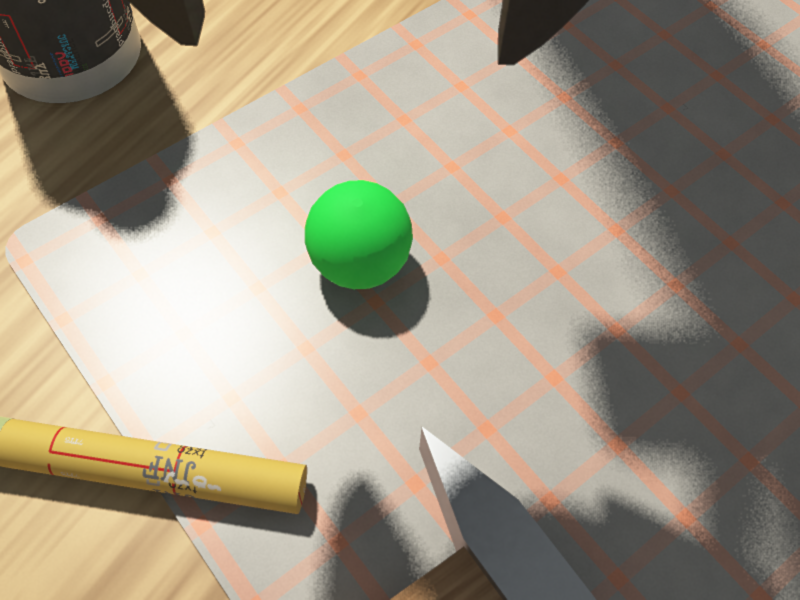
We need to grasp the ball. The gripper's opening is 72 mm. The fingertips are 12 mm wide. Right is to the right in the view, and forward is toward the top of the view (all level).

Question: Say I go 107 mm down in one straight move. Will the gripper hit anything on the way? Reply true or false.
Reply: false
